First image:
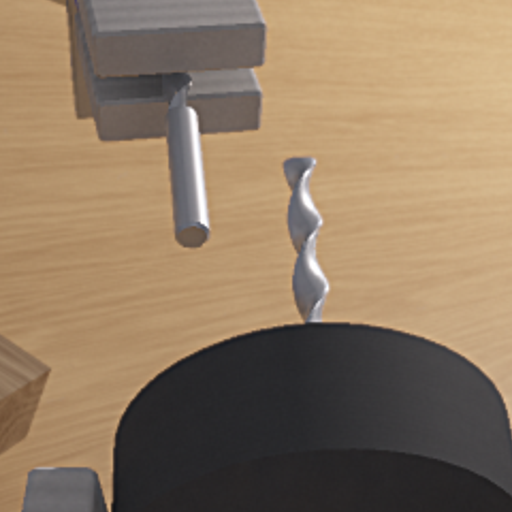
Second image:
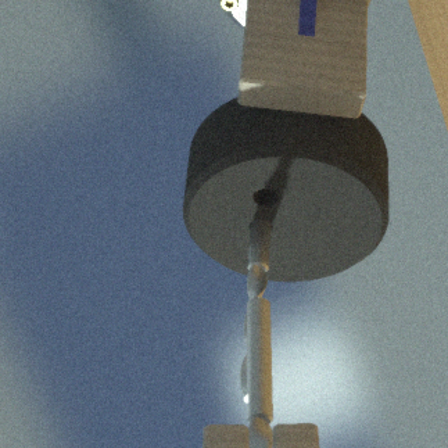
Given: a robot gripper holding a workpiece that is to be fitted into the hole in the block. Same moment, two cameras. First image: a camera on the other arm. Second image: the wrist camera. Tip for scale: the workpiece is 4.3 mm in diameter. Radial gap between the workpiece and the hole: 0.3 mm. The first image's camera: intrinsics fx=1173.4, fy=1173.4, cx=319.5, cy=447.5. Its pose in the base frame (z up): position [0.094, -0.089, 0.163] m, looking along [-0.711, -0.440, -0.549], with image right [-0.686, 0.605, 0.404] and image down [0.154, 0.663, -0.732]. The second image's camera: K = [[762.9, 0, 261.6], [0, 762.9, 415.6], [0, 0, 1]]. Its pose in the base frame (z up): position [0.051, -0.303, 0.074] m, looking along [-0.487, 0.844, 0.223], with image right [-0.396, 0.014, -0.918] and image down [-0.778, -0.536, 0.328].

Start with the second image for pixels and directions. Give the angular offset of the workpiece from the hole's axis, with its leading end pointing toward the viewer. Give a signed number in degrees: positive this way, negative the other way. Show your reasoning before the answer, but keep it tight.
Leading end at [258, 302]
20 mm back along its center line: [260, 400]
If it were straight, that would be at [251, 403]
The difference has a component of 2.9 px toward the viewer
At about 2.56 px/mm, that's 2.9 / 2.56 = 1.1 mm
Its rear end leans asin(1.1 / 20) = 3° that way, so its leading end points away from the viewer
=> -3

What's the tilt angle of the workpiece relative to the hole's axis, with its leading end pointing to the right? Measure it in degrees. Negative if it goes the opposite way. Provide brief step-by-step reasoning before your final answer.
Leading end at [258, 302]
20 mm back along its center line: [260, 400]
If it were straight, that would be at [251, 403]
The difference has a component of 7.9 px to the right
At about 5.95 px/mm, that's 7.9 / 5.95 = 1.3 mm
Its rear end leans asin(1.3 / 20) = 4° that way, so its leading end points to the left
=> -4

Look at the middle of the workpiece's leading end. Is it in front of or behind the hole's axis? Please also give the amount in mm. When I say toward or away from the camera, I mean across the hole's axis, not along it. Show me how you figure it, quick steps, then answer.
The second image: leading end at [258, 302], hole at [265, 197]
The first image: leading end at [192, 237], hole at [234, 420]
Let g be the gap along the axis, d the offset away from the second image's camera, and s the offset to the right in the second image
s ≈ 0.0 mm
In the second image it looks 18.2 mm out along the axis: 0.76 g + 0.65 d = 18.2
In the first image it looks -4.2 mm across the axis (right is positive): 1.0 d - 0.02 s = -4.2
Solving: g = 27.5 mm, d = -4.2 mm
=> 4.2 mm in front
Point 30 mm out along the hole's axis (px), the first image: [227, 222]
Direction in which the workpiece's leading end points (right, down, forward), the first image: [0.13, 0.77, -0.62]
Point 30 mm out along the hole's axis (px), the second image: [256, 327]
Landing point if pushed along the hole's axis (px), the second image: [266, 183]
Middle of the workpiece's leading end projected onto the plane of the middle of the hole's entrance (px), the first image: [195, 421]
